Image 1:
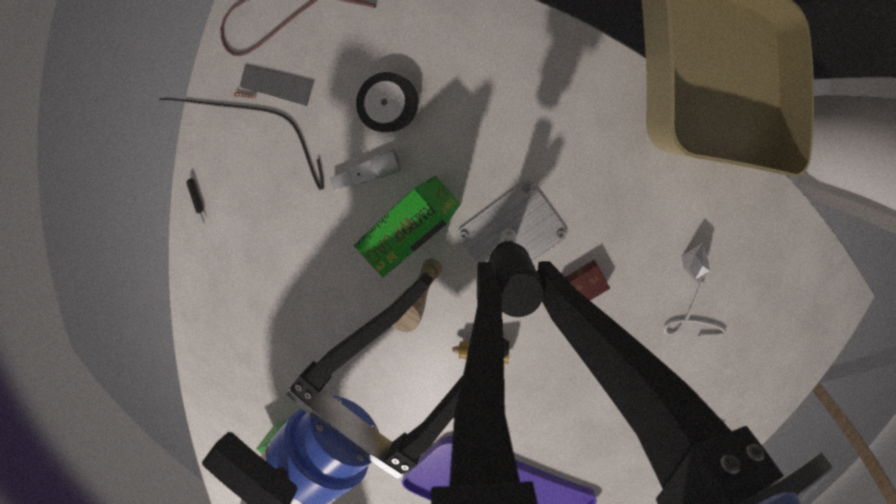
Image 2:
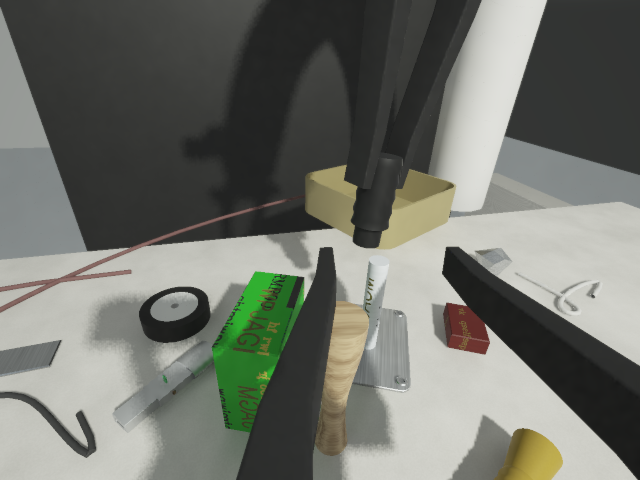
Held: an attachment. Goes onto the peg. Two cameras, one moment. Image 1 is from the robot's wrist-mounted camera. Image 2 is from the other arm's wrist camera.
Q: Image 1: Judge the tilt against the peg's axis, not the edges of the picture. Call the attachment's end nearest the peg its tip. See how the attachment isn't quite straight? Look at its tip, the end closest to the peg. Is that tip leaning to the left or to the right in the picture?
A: Left
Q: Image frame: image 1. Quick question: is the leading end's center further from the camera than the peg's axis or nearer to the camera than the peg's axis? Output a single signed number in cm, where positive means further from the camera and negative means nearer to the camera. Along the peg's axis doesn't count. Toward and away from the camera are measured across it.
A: -1.1
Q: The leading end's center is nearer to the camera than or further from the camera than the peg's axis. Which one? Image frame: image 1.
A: nearer
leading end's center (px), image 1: (507, 254)
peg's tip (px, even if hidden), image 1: (506, 269)
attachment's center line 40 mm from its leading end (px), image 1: (516, 287)
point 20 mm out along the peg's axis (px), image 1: (505, 284)
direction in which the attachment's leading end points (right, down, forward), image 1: [0.07, -0.34, 0.94]
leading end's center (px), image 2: (365, 242)
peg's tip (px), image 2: (379, 260)
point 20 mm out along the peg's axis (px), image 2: (384, 228)
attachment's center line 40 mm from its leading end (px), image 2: (380, 172)
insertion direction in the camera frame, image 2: [-0.04, 0.87, 0.48]
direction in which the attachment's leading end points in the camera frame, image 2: [-0.13, 0.91, 0.40]
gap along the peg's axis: 0.6 cm
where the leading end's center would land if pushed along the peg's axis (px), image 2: (364, 252)
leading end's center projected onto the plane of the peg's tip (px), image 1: (507, 250)
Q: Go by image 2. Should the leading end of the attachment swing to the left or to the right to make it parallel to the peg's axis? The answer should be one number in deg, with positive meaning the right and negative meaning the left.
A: 4
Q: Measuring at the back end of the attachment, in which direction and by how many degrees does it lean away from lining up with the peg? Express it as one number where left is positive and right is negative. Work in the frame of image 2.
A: -4°
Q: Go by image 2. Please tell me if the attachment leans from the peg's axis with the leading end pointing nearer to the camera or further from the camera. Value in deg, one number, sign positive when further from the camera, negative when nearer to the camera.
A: -6
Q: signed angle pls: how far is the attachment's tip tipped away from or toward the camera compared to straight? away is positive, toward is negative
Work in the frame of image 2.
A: -6°
